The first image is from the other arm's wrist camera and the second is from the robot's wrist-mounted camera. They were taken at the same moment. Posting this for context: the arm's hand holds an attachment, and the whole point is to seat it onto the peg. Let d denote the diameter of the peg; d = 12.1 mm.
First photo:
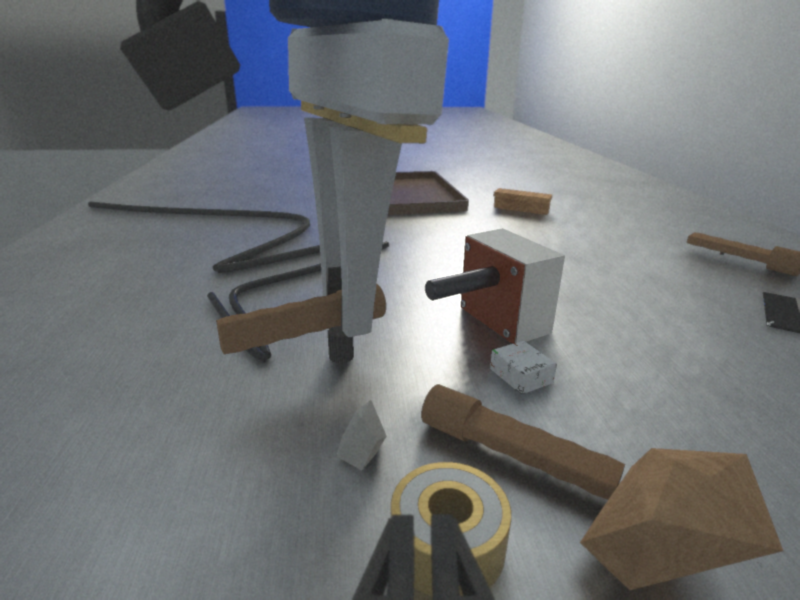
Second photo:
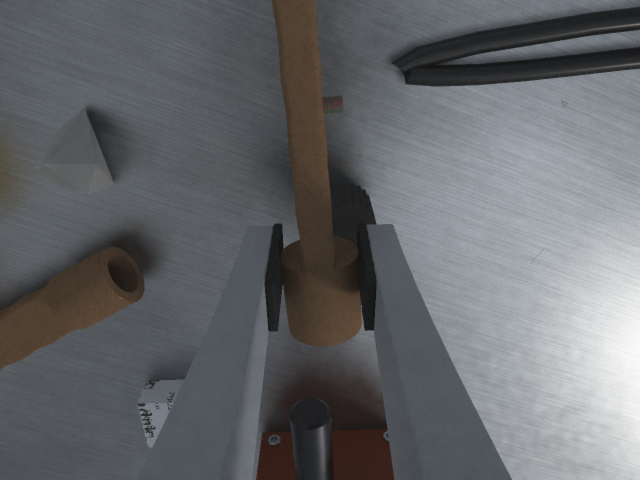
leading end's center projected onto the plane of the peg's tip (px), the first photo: (423, 289)
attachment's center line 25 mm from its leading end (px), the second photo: (317, 239)

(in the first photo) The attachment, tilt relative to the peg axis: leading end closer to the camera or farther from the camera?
farther

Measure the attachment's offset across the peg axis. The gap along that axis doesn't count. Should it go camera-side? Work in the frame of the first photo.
Yes.

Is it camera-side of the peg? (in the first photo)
No.
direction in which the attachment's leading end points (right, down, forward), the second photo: [0.09, 0.89, 0.45]
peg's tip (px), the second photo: (310, 411)
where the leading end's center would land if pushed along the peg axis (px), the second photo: (329, 406)
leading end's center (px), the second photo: (325, 323)
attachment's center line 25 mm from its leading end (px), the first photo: (336, 309)
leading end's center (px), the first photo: (378, 299)
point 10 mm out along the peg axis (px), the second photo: (308, 384)
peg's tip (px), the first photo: (429, 290)

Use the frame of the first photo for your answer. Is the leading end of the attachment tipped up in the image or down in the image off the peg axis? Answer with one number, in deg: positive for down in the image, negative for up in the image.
-0.3
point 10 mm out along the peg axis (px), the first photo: (413, 294)

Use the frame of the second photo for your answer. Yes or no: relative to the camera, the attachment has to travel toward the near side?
Yes

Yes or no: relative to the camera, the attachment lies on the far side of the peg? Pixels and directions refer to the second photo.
Yes

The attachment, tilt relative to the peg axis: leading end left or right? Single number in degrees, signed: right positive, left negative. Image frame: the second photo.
1.9

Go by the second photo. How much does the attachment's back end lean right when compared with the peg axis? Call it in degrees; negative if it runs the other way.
-1.9
